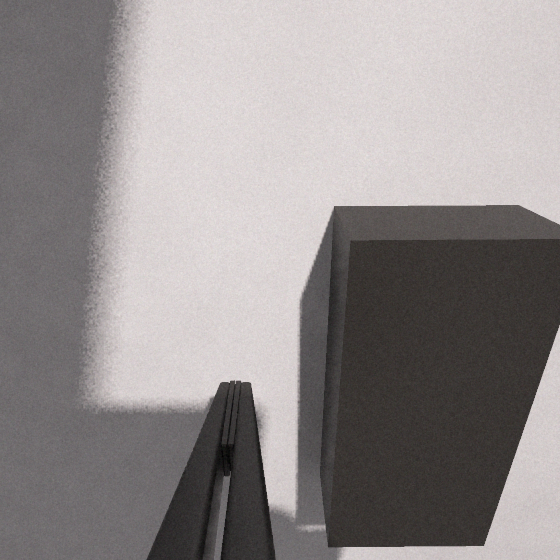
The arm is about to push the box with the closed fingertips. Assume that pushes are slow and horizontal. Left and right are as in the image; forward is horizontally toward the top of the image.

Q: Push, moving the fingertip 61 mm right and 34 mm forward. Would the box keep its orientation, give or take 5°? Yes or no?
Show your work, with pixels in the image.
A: The push goes from (236, 395) to (519, 268).
In the image, it goes mostly right.
The center of mass is at (415, 390). Projected to the push's height, it's at (425, 411).
The push's line passes above the center of mass.
Pushing right, above the center of mass, turns it clockwise.
Answer: No
